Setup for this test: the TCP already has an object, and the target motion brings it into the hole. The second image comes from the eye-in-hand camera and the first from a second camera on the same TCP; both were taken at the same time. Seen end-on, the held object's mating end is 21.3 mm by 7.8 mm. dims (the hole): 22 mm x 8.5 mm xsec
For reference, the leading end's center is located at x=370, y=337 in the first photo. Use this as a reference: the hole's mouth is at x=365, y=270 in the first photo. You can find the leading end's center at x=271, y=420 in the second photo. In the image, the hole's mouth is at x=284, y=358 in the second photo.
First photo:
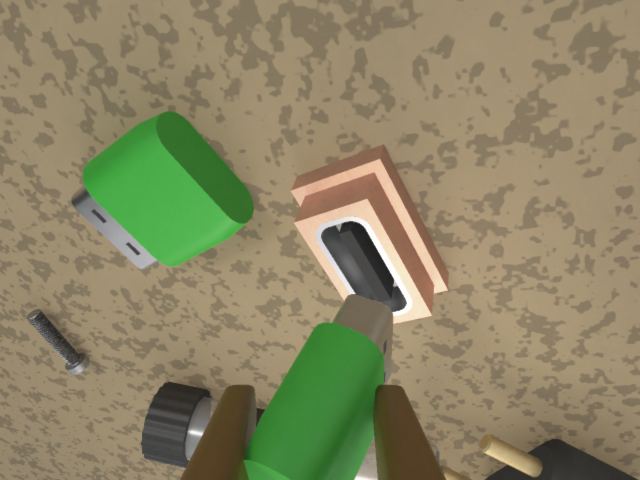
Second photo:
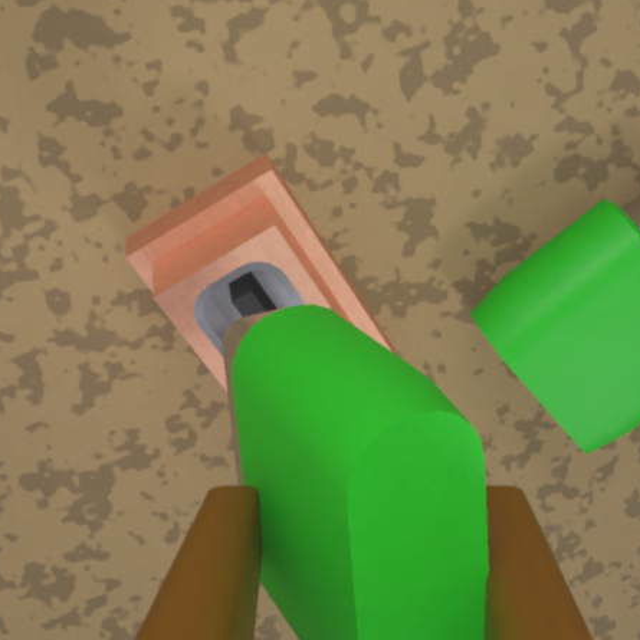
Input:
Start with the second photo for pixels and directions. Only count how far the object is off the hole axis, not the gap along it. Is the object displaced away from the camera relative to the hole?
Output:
No
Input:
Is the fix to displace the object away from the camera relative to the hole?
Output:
Yes
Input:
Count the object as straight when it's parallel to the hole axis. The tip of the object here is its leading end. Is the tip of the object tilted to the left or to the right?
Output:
The tip is tilted to the left.
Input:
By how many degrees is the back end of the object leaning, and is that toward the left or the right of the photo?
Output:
16°, toward the right.
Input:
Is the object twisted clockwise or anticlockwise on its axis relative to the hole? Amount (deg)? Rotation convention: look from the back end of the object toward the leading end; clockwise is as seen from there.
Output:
Clockwise, 28°
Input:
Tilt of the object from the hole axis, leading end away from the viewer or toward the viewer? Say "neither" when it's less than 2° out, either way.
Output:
Away
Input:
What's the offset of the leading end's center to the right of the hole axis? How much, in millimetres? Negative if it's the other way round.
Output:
-3
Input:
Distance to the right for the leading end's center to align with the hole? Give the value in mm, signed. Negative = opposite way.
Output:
3
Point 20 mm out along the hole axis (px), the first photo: x=345, y=356
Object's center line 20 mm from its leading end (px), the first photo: x=313, y=446
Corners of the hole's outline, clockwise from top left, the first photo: x=315, y=230, x=359, y=217, x=411, y=308, x=370, y=317
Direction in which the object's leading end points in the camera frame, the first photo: [0.45, -0.67, 0.59]
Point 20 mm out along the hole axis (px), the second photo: x=313, y=475
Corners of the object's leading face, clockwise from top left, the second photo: x=218, y=321, x=300, y=303, x=319, y=508, x=242, y=533
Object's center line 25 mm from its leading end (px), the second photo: x=397, y=554
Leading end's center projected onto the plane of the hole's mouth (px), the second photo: x=255, y=345
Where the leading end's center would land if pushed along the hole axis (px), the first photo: x=380, y=281
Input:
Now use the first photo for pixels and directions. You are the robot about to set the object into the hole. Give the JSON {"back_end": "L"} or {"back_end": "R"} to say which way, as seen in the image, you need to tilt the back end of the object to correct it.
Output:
{"back_end": "R"}
